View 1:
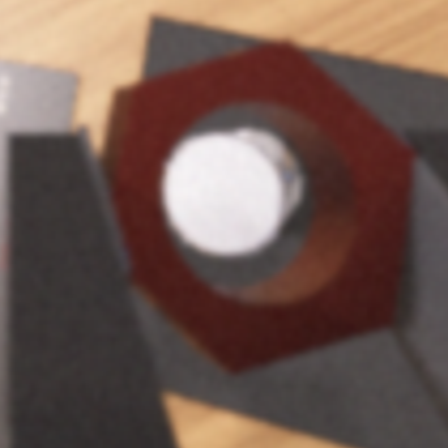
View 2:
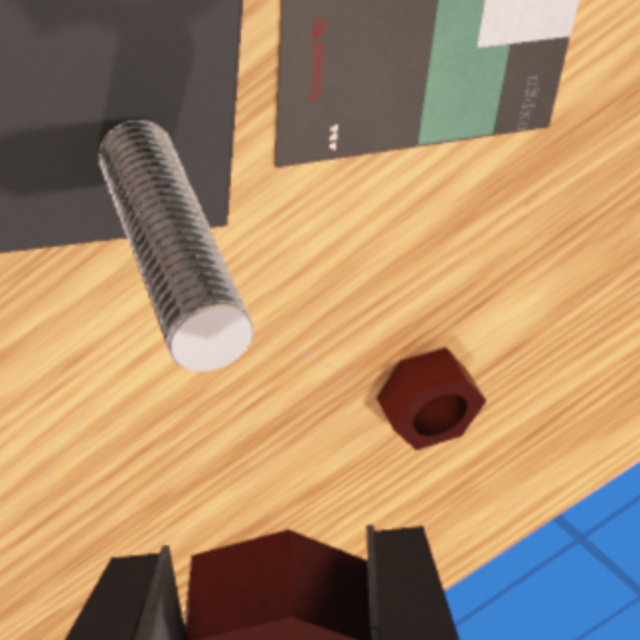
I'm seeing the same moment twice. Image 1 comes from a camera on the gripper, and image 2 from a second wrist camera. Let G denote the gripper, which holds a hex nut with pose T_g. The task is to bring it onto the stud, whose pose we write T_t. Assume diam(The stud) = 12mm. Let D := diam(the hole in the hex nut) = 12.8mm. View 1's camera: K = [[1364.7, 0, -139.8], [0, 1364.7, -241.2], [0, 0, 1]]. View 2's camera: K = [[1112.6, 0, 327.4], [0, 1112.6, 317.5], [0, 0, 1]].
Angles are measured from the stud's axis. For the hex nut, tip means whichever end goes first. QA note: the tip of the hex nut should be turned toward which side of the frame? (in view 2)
Left
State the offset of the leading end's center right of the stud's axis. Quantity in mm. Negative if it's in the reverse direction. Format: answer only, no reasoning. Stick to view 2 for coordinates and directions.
-3
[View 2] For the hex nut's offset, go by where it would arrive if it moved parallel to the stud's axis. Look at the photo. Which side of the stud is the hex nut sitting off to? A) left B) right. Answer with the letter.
A
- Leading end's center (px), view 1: (225, 195)
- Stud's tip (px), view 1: (223, 194)
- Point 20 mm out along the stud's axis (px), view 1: (203, 204)
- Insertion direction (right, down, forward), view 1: [0.33, 0.25, 0.91]
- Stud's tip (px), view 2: (212, 340)
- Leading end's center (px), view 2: (276, 584)
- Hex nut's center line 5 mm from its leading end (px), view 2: (277, 625)
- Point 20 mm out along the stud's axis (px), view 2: (257, 451)
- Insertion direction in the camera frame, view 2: [-0.34, -0.65, 0.68]
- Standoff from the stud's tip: 37 mm
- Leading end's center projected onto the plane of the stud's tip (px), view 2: (190, 356)
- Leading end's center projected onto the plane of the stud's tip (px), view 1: (256, 178)
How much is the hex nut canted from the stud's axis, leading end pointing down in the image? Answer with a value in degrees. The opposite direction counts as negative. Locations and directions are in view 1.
0
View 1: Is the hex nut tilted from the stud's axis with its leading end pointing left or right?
Left
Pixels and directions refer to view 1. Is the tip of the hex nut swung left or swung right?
It's swung left.
